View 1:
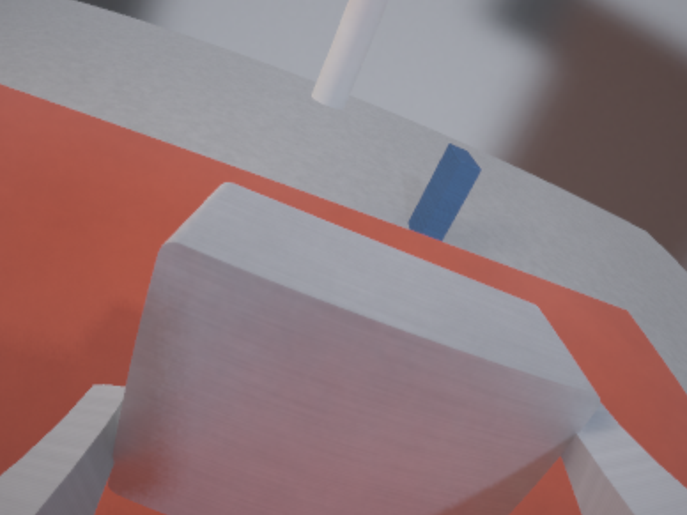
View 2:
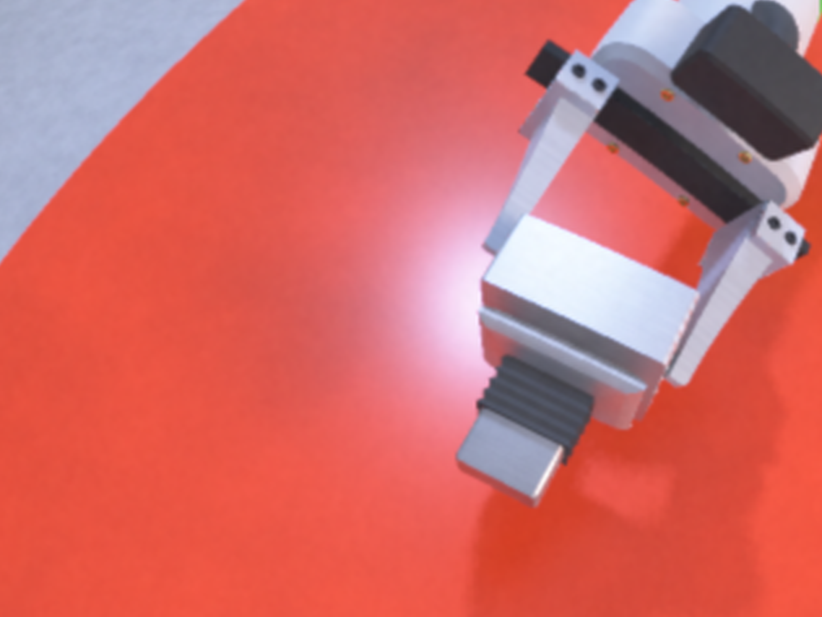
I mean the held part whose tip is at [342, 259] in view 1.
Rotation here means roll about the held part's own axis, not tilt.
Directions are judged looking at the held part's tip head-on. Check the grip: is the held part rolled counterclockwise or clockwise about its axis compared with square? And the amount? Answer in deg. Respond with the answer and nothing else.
23.1 degrees counterclockwise
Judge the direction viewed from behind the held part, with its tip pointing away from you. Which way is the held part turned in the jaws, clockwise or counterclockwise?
Clockwise
